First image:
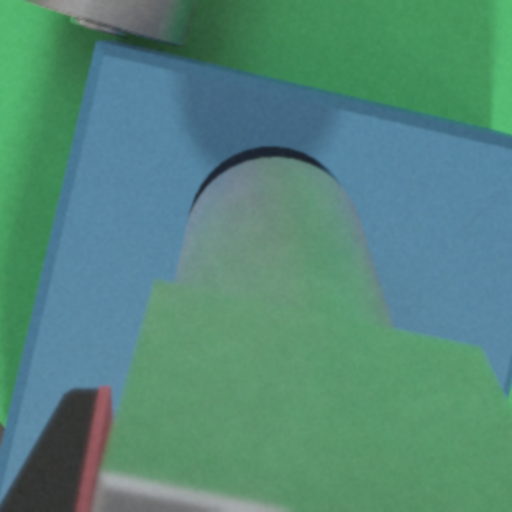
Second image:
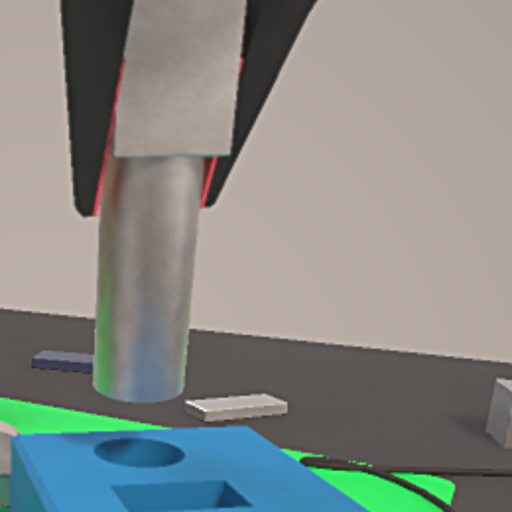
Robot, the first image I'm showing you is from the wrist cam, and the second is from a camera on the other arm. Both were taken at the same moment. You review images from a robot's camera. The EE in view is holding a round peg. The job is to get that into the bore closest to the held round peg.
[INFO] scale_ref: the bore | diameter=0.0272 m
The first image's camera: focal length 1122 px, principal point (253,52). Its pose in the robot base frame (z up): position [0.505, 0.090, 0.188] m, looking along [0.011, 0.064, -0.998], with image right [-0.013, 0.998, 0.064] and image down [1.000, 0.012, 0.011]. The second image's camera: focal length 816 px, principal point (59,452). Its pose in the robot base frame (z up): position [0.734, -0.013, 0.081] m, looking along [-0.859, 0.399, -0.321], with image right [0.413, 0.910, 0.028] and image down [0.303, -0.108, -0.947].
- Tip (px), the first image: (274,244)
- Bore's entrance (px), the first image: (270,228)
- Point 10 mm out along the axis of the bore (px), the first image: (275,239)
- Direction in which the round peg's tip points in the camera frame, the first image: [0.01, -0.13, 0.99]
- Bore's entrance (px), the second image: (139,452)
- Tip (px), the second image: (138,384)
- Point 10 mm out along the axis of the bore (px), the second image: (141,419)
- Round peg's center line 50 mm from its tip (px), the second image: (149,207)
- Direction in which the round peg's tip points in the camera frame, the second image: [-0.02, 0.89, 0.45]
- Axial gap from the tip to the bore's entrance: 20 mm
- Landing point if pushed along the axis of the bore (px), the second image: (133,451)
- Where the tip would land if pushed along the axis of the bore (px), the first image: (264,221)
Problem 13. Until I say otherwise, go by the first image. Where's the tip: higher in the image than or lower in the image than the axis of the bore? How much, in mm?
Higher, 1 mm
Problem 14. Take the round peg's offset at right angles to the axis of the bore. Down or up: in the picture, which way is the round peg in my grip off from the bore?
up
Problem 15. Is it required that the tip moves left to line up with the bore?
No
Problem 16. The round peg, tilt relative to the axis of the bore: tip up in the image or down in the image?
Up
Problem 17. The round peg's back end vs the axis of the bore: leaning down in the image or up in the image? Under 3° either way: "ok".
Down
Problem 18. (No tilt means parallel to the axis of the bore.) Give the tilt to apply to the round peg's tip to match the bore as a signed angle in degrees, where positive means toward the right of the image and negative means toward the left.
-4.1°
